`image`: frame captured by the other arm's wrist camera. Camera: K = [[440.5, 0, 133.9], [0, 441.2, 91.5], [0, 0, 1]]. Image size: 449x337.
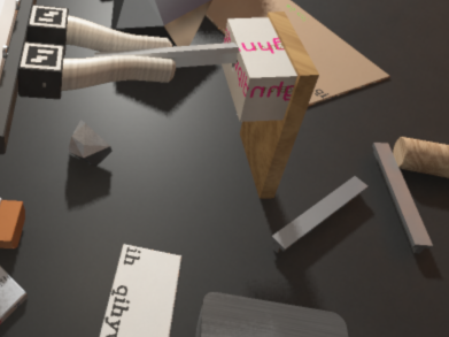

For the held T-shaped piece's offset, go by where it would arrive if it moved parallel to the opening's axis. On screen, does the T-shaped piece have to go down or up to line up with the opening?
Down
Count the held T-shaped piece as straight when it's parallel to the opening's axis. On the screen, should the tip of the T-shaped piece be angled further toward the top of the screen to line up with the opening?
No
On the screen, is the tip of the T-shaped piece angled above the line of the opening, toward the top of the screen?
Yes
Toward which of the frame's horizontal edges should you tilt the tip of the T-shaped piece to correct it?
Toward the bottom edge
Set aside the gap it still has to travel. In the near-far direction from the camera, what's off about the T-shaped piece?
It's too near the camera.
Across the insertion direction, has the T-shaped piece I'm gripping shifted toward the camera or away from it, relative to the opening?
It has shifted toward the camera.
